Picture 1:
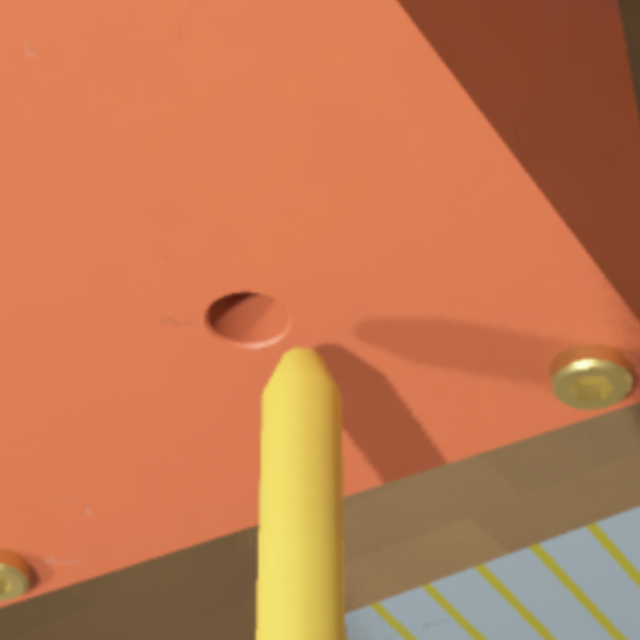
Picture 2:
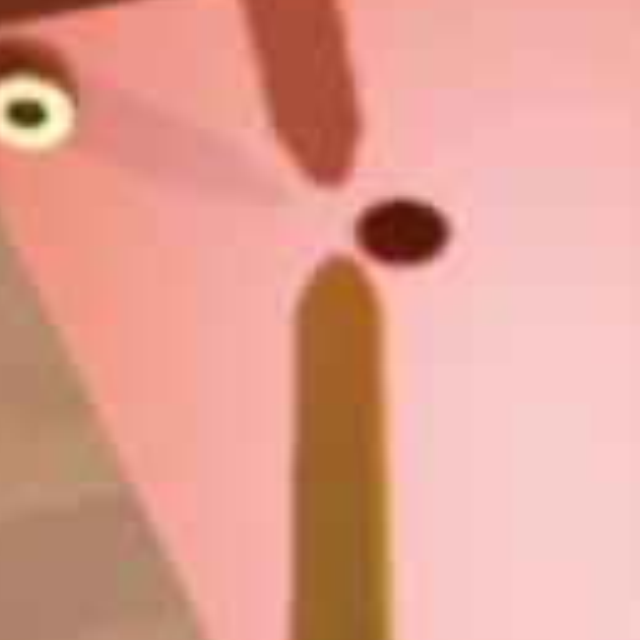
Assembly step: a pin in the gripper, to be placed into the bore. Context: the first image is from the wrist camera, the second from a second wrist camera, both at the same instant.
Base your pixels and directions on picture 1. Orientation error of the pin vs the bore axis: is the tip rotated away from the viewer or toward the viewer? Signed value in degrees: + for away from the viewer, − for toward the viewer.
0
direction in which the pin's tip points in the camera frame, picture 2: [0.05, -0.59, 0.81]
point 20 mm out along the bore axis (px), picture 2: (411,490)
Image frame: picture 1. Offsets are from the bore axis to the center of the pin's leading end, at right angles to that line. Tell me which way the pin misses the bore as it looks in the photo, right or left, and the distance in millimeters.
Right, 4 millimeters
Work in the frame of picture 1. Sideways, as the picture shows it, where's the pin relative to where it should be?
Too far right
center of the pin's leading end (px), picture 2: (339,270)
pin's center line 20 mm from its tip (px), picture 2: (341,538)
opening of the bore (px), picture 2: (401,233)
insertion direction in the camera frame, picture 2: [0.05, -0.59, 0.81]
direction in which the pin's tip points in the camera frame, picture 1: [0.05, -0.67, 0.74]
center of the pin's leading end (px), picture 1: (302,360)
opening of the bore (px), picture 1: (247,320)
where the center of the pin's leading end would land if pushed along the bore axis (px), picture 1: (302,318)
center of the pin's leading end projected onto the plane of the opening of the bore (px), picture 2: (339,224)
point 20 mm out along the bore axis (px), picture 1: (239,556)
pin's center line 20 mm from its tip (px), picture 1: (300,608)
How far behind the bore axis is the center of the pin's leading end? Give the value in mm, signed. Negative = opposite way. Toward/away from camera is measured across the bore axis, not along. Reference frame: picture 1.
0
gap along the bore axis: 4 mm
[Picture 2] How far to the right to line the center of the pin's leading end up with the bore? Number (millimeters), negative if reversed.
4
